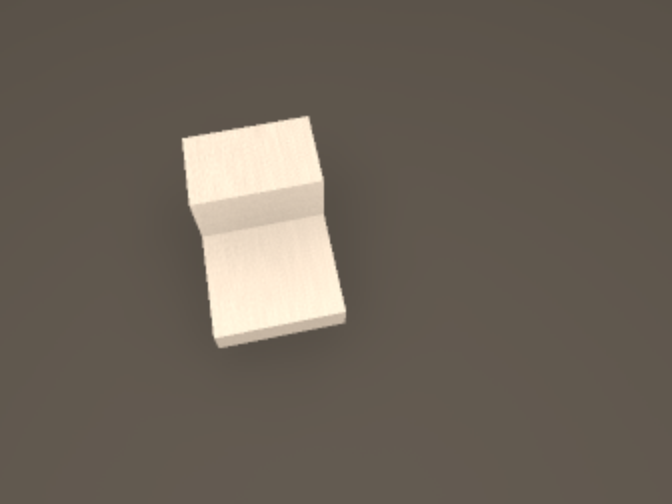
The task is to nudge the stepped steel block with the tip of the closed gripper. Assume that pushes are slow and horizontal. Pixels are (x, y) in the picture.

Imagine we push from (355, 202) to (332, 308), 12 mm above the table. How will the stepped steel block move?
It slides, and turns clockwise by about 10° (seen from above).
